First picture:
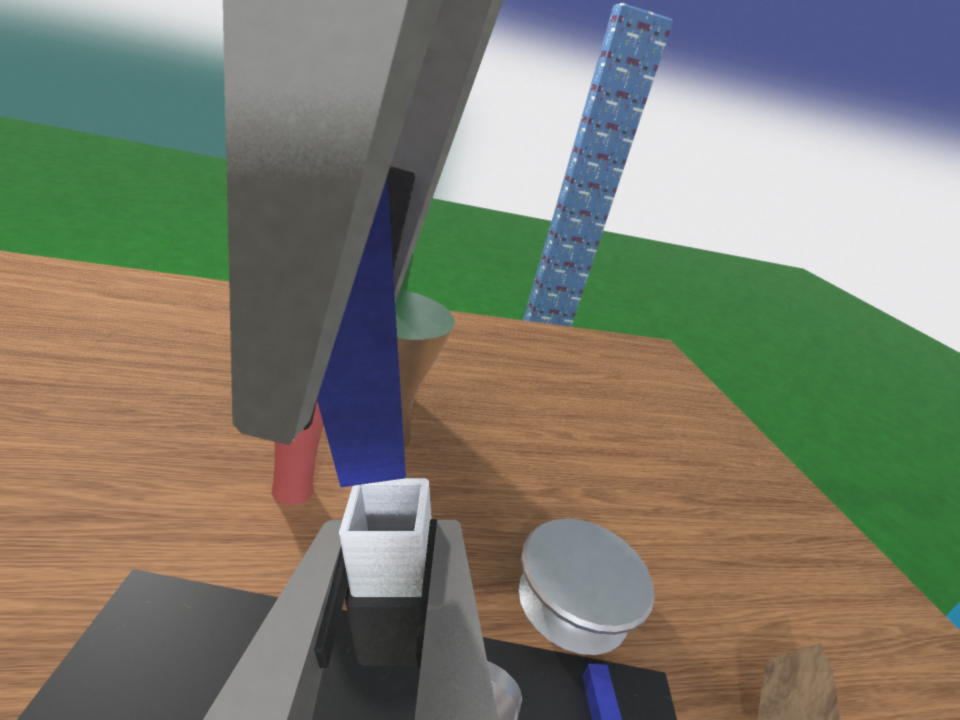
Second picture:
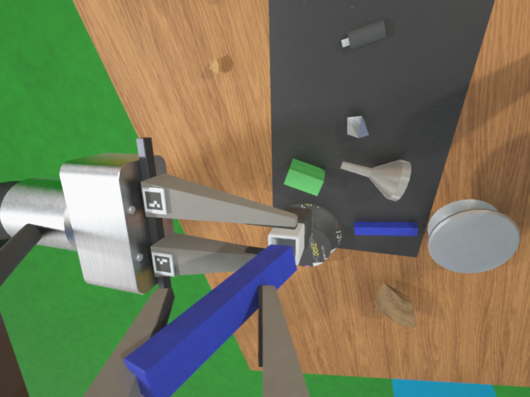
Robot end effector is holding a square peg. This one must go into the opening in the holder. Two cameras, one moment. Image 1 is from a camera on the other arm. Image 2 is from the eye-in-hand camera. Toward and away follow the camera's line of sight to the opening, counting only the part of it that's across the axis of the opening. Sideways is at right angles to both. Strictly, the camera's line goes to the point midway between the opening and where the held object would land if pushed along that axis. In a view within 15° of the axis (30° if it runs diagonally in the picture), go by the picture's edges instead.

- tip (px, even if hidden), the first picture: [371, 455]
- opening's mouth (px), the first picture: [386, 505]
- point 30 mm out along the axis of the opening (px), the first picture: [372, 396]
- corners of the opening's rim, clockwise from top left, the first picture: [361, 483], [421, 483], [414, 530], [347, 530]
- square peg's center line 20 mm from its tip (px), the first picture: [363, 405]
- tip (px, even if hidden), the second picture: [284, 256]
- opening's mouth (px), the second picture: [283, 249]
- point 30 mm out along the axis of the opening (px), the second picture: [270, 277]
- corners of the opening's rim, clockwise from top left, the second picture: [271, 237], [295, 239], [295, 262], [271, 259]
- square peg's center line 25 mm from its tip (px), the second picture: [255, 281]
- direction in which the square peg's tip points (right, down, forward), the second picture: [0.58, -0.34, 0.74]
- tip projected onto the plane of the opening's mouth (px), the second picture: [288, 246]
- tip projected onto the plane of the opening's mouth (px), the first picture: [377, 495]
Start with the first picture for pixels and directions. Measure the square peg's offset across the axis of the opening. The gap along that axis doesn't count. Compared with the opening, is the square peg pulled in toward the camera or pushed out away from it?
Pushed out
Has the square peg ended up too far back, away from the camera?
Yes
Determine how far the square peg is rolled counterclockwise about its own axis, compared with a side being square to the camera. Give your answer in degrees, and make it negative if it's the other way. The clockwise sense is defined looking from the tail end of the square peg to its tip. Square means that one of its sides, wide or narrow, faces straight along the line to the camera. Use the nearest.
-4
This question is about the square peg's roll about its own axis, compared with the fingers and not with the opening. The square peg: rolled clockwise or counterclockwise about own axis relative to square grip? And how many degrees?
15° counterclockwise
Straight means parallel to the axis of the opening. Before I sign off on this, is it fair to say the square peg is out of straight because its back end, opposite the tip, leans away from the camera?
No
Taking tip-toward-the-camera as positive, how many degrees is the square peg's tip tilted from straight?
-21 degrees
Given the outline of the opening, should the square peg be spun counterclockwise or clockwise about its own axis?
clockwise
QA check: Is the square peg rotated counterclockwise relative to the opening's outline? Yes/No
Yes
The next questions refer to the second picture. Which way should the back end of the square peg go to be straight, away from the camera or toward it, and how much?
Toward the camera, 13 degrees.
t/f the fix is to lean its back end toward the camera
true
